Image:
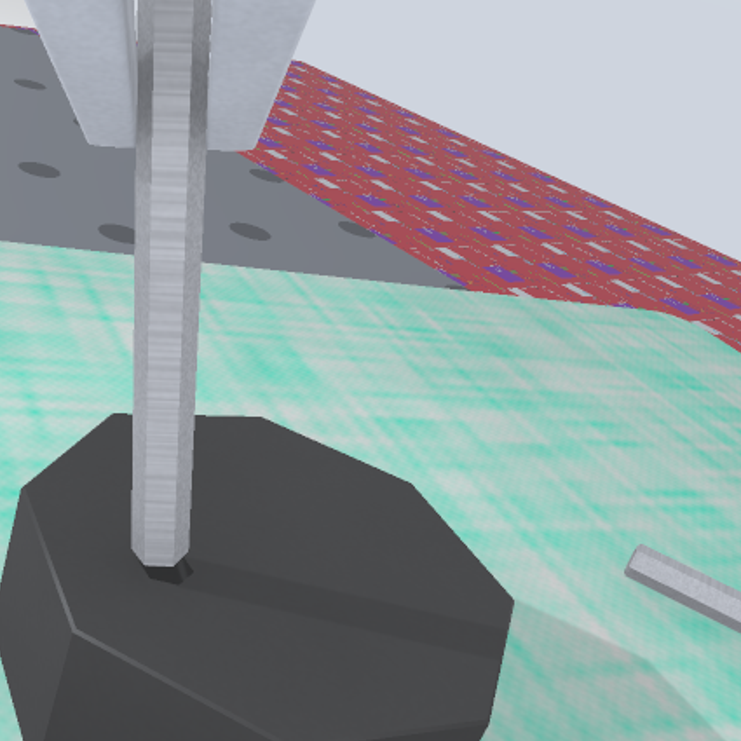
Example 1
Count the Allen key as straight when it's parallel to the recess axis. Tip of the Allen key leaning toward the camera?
No

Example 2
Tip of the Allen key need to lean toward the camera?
Yes

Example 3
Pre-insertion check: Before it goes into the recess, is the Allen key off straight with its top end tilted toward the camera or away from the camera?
Its top end is tilted 2.6° toward the camera.

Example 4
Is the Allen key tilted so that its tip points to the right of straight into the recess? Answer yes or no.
yes

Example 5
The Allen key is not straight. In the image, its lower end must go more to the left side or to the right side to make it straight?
left

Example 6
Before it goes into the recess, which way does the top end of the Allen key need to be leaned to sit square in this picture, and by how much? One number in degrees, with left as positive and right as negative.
-12.2°

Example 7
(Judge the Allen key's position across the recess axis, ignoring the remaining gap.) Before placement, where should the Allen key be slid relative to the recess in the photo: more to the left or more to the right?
It should be slid more to the right.

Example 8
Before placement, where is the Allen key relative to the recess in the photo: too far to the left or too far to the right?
It's too far to the left.

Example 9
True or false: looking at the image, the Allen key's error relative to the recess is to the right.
False

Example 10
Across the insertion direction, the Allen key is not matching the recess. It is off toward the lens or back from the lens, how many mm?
Toward the lens, 0.6 mm.

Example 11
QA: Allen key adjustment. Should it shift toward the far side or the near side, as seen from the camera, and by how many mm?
Far side, 0.6 mm

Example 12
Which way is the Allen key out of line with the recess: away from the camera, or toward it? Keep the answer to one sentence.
It is out of line toward the camera.
